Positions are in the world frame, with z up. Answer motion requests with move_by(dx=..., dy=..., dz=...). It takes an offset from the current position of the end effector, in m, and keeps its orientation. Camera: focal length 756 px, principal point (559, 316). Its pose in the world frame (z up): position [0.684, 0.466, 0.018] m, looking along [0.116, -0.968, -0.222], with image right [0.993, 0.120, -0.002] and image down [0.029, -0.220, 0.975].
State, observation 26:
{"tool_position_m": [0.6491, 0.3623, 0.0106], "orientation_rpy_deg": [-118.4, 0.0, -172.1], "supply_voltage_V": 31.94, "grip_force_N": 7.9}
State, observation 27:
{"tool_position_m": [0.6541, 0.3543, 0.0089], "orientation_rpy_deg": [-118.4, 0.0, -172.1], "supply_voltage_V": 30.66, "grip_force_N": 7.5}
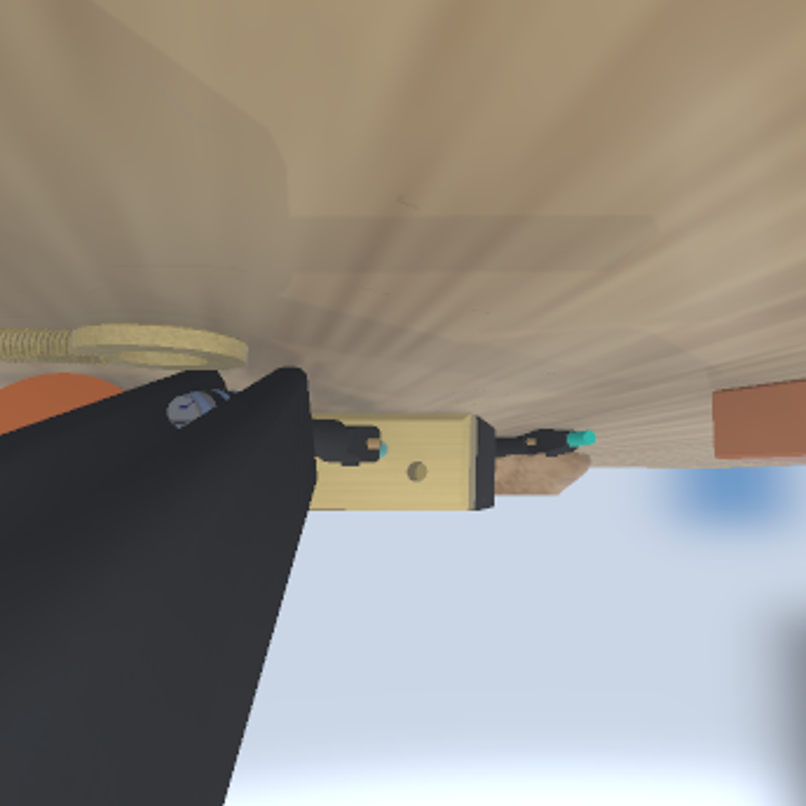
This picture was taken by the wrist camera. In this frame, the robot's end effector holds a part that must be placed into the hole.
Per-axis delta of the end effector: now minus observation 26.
[0.0050, -0.0080, -0.0017]
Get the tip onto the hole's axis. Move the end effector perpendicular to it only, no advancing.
move_by(dx=0.0085, dy=0.0012, dz=0.0049)
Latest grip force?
7.5 N
